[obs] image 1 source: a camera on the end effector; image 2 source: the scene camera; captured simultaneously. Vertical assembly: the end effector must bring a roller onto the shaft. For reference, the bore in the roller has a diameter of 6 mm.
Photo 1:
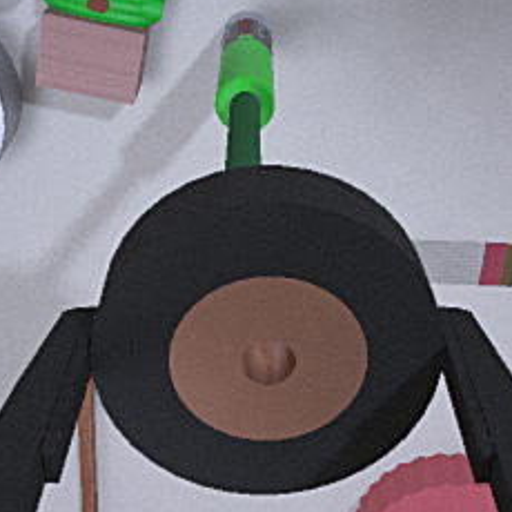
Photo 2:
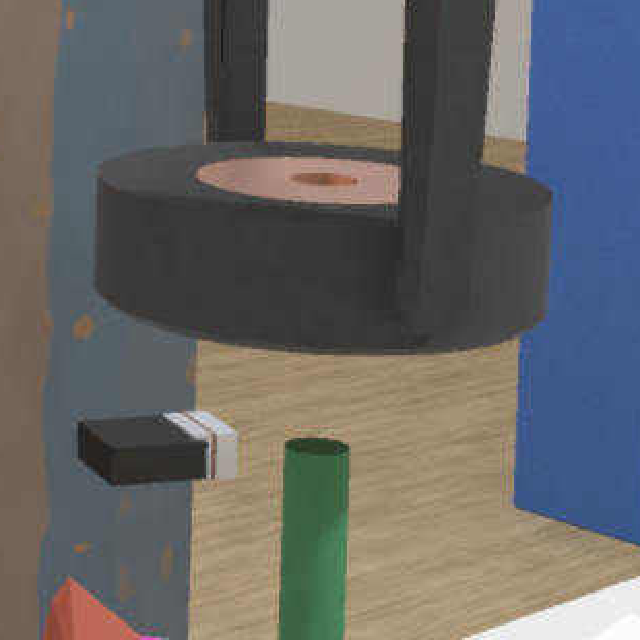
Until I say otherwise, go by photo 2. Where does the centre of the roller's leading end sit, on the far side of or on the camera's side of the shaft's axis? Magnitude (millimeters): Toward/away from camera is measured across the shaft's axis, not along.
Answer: Camera's side, 3.6 mm
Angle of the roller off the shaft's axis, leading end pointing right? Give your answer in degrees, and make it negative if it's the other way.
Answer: -1
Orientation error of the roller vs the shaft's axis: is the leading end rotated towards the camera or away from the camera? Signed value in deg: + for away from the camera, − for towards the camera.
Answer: +1
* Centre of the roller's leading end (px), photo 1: (265,312)
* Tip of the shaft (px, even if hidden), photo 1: (240,247)
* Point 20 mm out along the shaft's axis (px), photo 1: (237,329)
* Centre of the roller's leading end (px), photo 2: (318,300)
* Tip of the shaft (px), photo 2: (317,446)
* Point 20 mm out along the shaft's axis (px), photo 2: (324,220)
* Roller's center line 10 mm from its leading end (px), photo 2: (323,185)
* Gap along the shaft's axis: 13.7 mm
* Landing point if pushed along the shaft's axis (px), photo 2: (312,457)
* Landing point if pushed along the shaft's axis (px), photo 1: (264,258)
